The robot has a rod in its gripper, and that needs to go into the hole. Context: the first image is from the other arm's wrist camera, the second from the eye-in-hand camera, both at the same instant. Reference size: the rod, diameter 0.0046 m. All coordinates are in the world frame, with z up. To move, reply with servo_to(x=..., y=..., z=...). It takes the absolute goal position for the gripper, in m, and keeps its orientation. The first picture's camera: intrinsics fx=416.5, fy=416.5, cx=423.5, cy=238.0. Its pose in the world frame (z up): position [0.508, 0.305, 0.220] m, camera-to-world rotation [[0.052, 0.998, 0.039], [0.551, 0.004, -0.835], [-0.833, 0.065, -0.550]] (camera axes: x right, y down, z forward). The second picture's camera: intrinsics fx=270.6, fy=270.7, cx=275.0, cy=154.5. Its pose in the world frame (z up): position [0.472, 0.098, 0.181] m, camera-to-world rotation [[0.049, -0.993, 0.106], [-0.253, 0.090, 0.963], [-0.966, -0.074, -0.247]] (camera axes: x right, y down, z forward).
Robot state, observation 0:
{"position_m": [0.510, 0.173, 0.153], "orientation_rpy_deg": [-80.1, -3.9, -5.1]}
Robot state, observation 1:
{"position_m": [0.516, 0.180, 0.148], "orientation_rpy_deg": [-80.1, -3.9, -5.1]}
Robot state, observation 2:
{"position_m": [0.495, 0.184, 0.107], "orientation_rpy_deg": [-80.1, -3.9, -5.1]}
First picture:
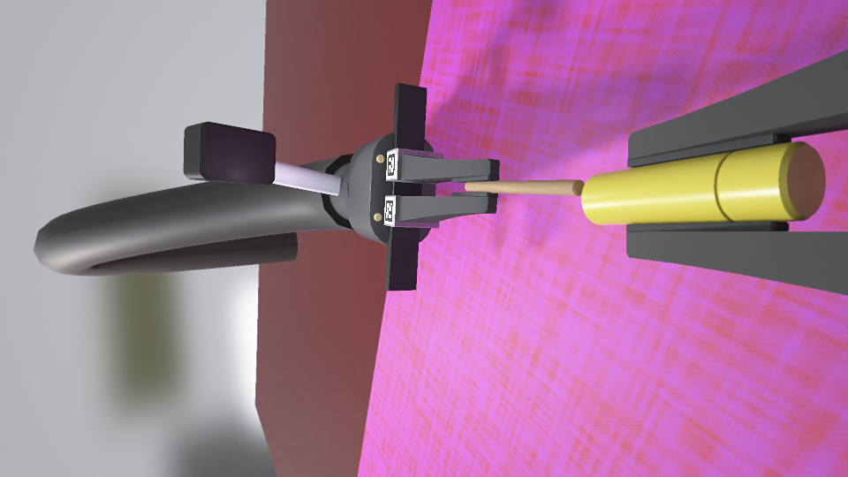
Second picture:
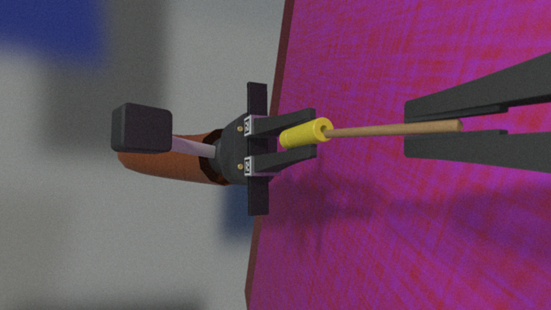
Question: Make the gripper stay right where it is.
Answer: servo_to(x=0.495, y=0.184, z=0.107)
